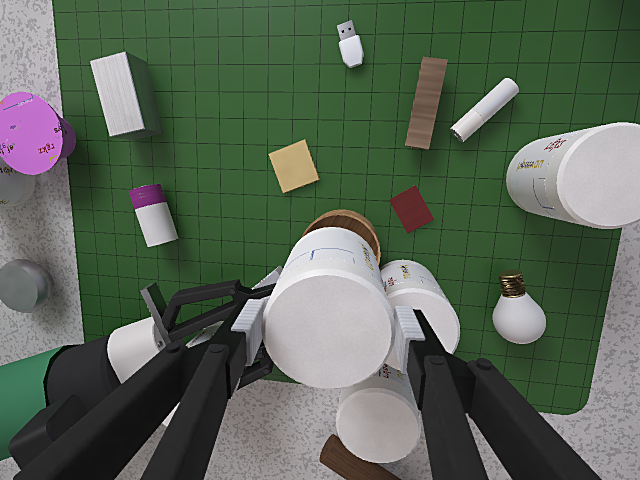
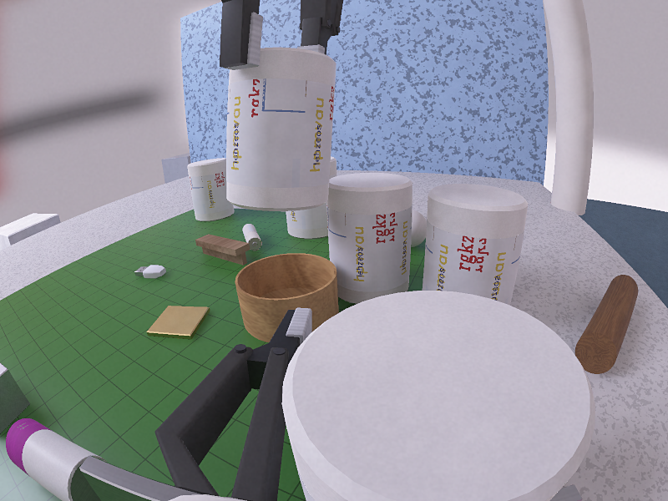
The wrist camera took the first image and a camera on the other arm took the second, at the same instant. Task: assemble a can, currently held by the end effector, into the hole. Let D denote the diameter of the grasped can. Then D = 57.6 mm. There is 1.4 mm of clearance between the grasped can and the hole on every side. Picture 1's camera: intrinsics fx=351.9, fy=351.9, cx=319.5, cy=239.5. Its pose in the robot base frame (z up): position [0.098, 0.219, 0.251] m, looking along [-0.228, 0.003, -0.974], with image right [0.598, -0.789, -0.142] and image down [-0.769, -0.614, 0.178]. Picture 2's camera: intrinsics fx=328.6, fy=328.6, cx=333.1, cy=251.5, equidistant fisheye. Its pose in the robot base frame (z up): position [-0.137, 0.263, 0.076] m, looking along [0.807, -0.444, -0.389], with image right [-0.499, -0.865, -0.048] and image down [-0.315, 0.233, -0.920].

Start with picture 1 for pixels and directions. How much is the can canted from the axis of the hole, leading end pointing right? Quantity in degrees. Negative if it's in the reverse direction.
-4.8
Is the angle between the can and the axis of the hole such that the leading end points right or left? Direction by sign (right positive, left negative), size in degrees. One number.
-4.8
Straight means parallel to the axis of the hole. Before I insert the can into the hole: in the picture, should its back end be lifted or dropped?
Lifted
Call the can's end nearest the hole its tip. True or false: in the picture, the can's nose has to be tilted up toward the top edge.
False
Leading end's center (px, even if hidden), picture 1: (332, 269)
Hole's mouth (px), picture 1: (338, 254)
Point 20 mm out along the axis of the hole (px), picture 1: (336, 260)
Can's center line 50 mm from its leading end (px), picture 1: (329, 303)
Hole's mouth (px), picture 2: (285, 273)
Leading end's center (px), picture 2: (277, 200)
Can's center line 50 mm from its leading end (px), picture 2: (280, 111)
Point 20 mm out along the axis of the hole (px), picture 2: (281, 243)
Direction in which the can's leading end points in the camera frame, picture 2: [-0.06, 0.94, 0.35]
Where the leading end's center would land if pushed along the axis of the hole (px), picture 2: (285, 273)
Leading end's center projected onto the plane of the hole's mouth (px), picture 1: (338, 254)
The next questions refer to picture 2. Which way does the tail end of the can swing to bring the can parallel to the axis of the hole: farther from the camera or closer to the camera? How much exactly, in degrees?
Closer, 1.4°
